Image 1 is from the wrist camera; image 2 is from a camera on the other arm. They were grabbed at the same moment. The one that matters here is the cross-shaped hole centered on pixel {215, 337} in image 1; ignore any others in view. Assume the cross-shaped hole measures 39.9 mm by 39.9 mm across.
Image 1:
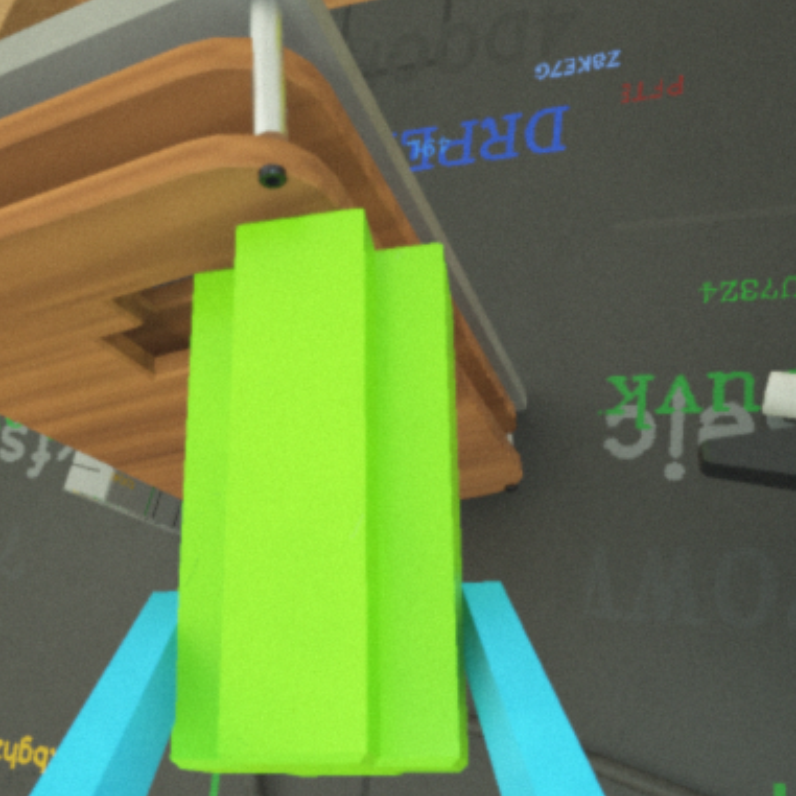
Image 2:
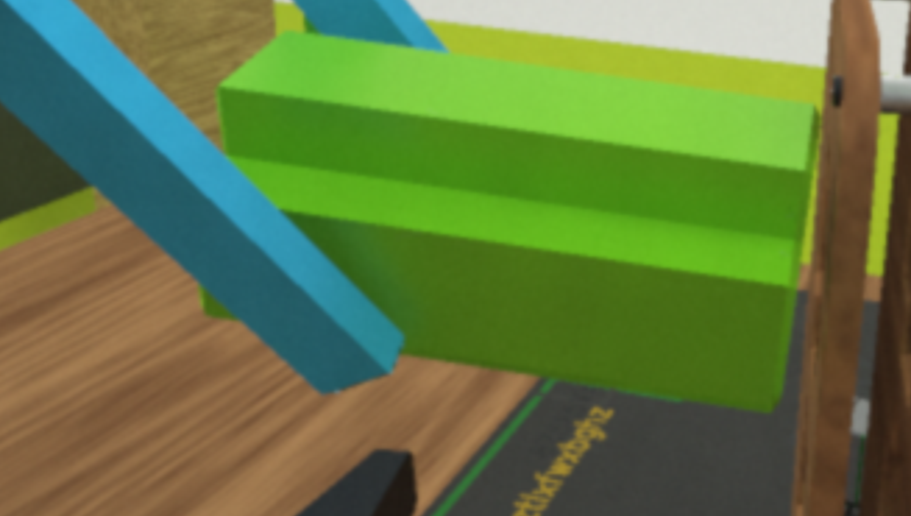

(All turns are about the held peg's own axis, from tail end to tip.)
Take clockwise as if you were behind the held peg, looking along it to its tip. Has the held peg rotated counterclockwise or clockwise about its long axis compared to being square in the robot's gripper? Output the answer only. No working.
counterclockwise
